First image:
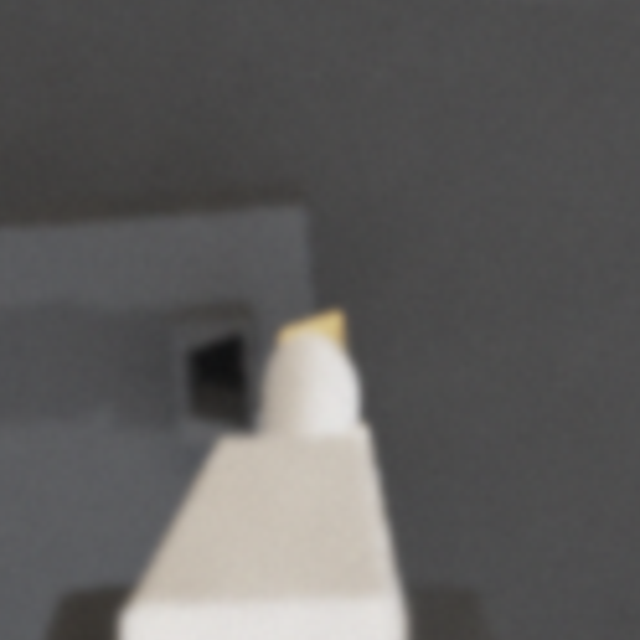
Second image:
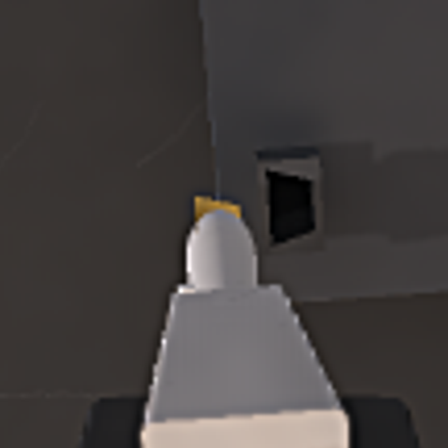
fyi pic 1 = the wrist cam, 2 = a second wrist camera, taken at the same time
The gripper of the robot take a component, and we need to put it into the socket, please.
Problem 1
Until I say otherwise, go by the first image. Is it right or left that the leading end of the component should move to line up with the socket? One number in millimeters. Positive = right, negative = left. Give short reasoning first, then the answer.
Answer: Tip at (314, 362), socket at (217, 383)
Gap along the axis ≈ 2.2 mm
Pushed straight in, it lands at (314, 357)
Its miss has a component of 96.6 px right
Scale that way ≈ 8.87 px/mm
Offset = 96.6 / 8.87 = 10.9 mm
Final answer: -10.9
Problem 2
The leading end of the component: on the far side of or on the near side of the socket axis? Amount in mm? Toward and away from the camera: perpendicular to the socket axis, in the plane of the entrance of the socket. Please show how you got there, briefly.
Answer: The first image: tip at (314, 362), socket at (217, 383)
The second image: tip at (218, 231), socket at (291, 207)
Let g be the gap along the axis, d the offset away from the first image's camera, and s the offset to the right in the first image
s ≈ 10.9 mm
In the first image it looks -3.6 mm out along the axis: 0.28 g + 0.95 d - 0.1 s = -3.6
In the second image it looks 2.1 mm out along the axis: 0.26 g - 0.96 d - 0.15 s = 2.1
Solving: g = 2.2 mm, d = -3.3 mm
Final answer: near side, 3.3 mm
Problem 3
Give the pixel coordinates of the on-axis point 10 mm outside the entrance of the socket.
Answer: (213, 409)
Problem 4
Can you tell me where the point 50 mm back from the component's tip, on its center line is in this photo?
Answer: (296, 526)
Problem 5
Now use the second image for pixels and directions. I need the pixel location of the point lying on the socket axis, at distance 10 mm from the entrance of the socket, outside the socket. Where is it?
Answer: (293, 225)
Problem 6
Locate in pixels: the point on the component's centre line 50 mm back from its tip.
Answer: (232, 356)
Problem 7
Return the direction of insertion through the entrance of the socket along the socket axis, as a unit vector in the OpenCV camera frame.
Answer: [0.00, -0.25, 0.97]
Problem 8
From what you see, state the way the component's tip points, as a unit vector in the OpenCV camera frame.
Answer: [-0.05, -0.25, 0.97]
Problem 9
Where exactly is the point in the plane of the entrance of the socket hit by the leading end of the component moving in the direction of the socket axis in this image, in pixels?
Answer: (218, 227)
